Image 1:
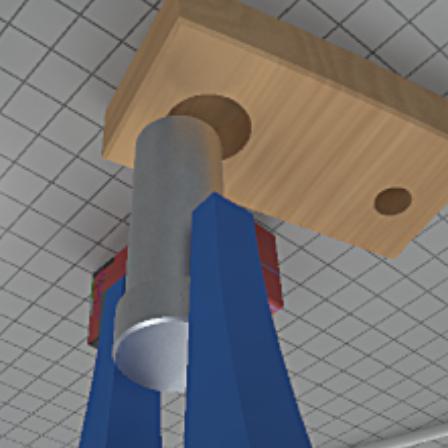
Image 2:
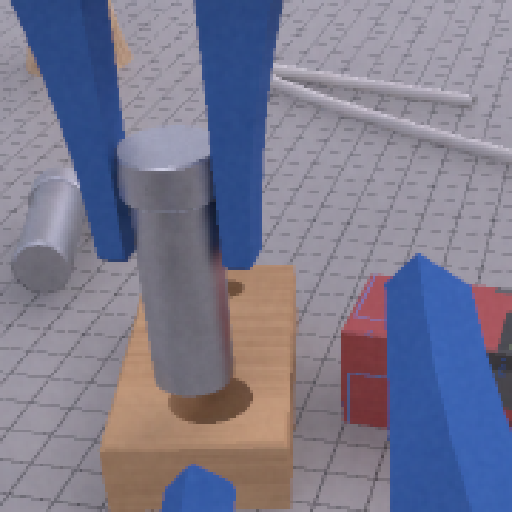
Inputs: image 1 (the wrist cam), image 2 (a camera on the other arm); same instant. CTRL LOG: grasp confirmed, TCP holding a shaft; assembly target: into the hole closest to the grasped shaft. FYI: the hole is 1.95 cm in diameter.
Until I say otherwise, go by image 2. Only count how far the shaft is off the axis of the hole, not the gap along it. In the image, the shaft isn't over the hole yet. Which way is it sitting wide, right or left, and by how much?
Left, 2.9 mm
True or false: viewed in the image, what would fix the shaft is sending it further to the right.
True
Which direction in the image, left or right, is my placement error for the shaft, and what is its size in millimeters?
Left, 2.9 mm
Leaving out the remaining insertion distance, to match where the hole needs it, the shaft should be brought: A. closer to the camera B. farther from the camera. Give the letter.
B
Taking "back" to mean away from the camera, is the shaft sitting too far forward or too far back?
too far forward
